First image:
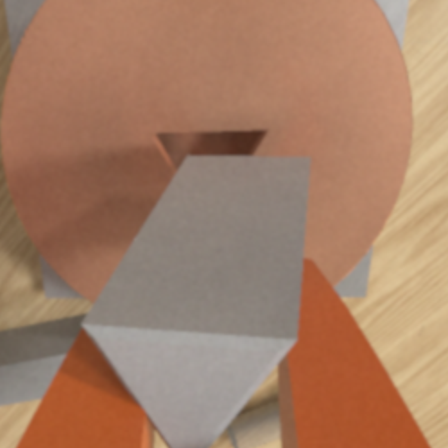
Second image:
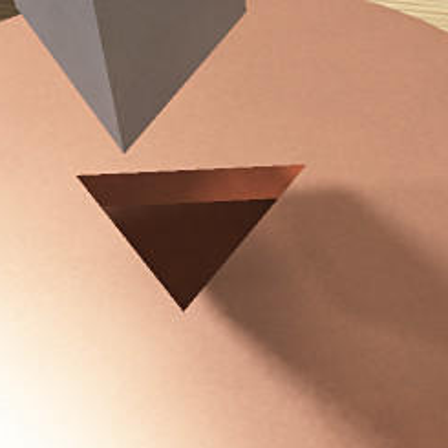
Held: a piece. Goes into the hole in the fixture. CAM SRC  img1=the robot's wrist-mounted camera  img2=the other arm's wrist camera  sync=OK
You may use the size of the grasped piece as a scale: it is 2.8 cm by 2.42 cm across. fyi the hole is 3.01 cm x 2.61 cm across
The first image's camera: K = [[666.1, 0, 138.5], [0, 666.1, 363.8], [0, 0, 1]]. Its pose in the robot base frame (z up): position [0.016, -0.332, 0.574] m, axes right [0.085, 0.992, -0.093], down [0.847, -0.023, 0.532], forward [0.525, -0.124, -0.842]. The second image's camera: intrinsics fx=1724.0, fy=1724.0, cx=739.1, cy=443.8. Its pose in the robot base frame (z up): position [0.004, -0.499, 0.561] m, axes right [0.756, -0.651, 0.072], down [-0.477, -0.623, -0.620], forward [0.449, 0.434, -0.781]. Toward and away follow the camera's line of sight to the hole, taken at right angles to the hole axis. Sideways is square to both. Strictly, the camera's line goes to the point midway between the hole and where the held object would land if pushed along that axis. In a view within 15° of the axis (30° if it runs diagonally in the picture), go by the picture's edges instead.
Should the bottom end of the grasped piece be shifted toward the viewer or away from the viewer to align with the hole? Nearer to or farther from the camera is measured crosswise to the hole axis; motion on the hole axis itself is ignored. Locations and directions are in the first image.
toward
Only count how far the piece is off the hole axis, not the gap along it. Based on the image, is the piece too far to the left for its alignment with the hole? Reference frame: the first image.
No
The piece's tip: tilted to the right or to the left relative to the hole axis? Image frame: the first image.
right
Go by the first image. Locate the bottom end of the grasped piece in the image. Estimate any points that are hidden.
[247, 189]
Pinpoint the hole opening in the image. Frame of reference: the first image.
[208, 165]
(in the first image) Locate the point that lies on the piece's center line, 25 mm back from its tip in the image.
[235, 227]
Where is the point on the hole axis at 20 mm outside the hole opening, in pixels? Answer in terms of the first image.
[208, 189]
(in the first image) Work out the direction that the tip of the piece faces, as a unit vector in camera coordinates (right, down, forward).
[0.23, -0.53, 0.82]
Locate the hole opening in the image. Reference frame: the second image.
[189, 215]
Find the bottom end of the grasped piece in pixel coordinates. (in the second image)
[131, 62]
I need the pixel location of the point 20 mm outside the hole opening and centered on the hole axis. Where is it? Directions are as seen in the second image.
[160, 96]
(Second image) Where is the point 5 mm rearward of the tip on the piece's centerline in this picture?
[125, 33]
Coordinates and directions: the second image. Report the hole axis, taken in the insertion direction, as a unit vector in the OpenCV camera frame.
[-0.07, 0.62, 0.78]
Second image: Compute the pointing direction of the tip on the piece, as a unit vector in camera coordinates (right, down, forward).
[-0.16, 0.53, 0.83]
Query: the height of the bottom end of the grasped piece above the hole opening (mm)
19
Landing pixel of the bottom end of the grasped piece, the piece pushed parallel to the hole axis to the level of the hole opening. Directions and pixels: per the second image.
[159, 173]
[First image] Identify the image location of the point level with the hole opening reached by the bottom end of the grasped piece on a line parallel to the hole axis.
[244, 166]
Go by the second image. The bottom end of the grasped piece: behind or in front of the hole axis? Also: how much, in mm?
9 mm behind
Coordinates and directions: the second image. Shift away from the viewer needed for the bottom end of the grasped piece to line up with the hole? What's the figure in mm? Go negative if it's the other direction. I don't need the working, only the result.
-9
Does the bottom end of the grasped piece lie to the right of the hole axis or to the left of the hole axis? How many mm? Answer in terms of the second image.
2 mm left
